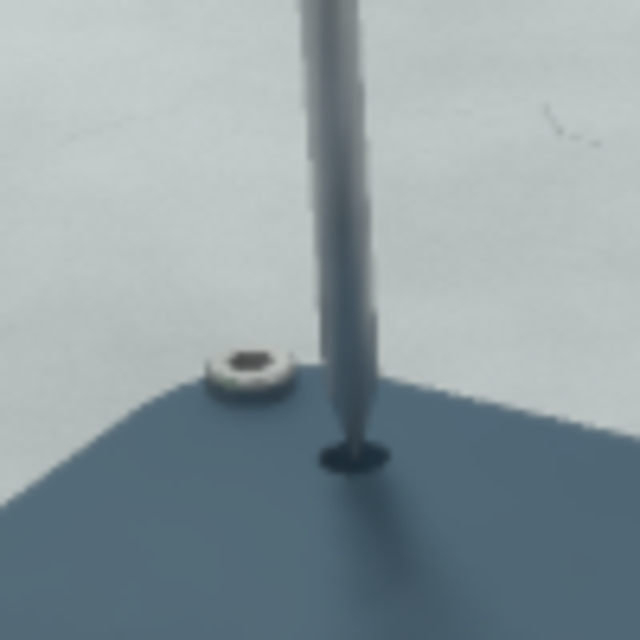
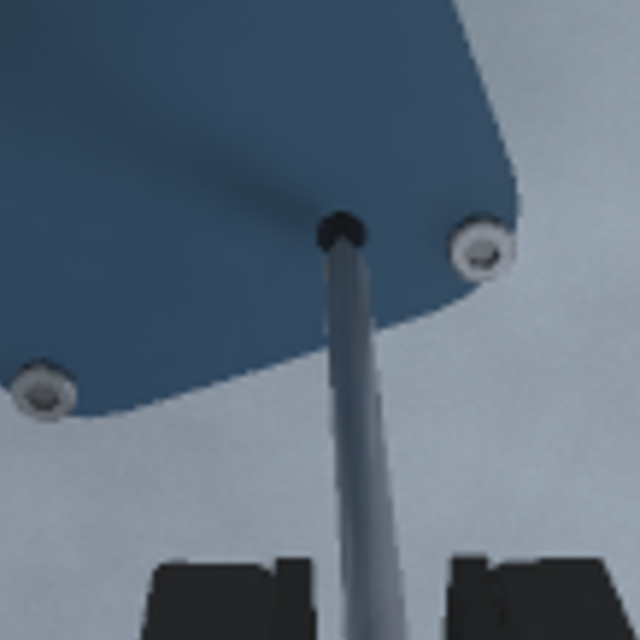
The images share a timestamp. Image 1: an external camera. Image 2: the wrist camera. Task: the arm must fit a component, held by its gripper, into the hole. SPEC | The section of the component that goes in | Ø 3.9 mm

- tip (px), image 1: (355, 454)
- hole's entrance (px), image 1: (353, 458)
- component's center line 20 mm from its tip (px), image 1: (339, 187)
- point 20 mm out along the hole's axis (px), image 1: (339, 190)
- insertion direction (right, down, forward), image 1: [0.04, 0.88, 0.47]
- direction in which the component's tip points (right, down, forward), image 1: [0.05, 0.88, 0.48]
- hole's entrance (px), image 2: (341, 235)
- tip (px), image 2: (341, 237)
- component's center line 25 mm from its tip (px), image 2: (353, 366)
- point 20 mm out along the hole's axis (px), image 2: (351, 336)
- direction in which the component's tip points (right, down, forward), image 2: [-0.03, -0.23, 0.97]
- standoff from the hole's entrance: 0.2 mm
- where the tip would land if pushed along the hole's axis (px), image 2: (341, 237)
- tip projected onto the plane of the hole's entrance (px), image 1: (355, 456)

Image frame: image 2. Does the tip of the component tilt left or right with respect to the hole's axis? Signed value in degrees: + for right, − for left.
0
